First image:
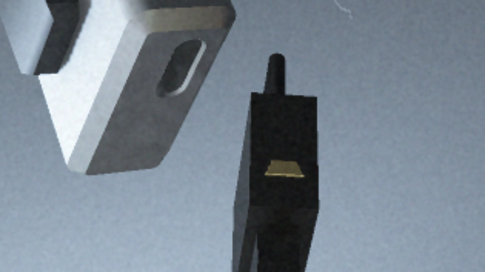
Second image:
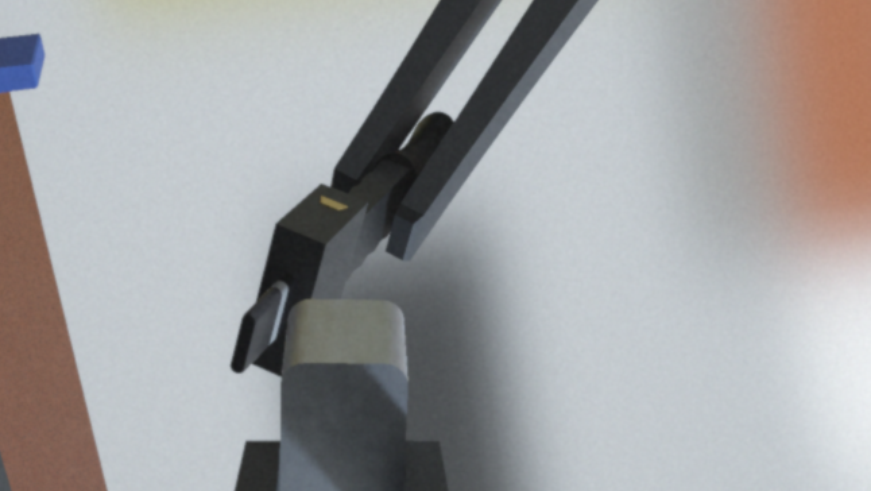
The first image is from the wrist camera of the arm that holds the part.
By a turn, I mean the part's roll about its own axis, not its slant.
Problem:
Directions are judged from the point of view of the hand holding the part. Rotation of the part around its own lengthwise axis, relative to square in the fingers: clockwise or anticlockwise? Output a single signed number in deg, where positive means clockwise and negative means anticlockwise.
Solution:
6

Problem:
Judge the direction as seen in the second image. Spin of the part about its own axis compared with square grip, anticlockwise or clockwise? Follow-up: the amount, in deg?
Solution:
6° anticlockwise

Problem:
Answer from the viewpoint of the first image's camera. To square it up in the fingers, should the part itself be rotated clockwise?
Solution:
No

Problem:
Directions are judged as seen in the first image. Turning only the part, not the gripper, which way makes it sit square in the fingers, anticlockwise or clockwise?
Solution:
Anticlockwise
